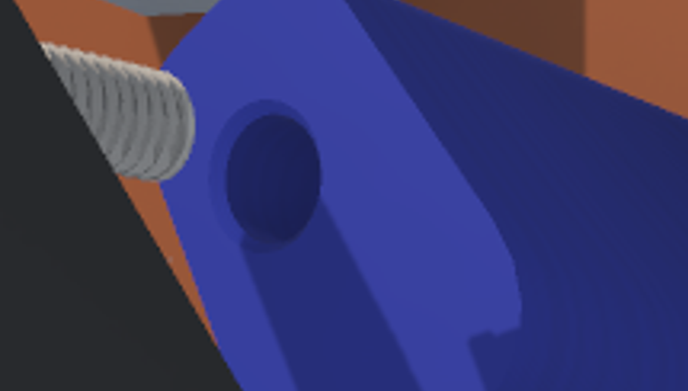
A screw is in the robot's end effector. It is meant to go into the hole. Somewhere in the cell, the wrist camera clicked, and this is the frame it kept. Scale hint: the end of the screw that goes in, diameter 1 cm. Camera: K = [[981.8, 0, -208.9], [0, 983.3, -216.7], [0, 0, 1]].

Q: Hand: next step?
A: Swing the screw's rear end 5° toward the top of the picture and 4° away from the viewer, pivoting on its tip. Shift the screw 1 mm toward the bottom of the picture and 2 mm toward the viewer. Then push it straight in.
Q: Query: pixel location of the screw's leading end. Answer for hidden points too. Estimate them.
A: (158, 126)
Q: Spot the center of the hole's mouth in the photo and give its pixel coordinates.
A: (261, 173)
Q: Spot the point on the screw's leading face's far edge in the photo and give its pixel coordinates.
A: (124, 115)
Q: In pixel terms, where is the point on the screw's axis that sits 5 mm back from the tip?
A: (114, 116)
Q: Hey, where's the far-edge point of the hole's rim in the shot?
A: (218, 158)
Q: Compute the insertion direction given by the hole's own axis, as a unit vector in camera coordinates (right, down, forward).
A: [0.91, 0.36, 0.21]
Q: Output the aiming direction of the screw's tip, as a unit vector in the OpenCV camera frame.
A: [0.91, 0.28, 0.29]
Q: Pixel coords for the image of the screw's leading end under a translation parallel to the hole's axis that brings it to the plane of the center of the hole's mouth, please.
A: (245, 156)
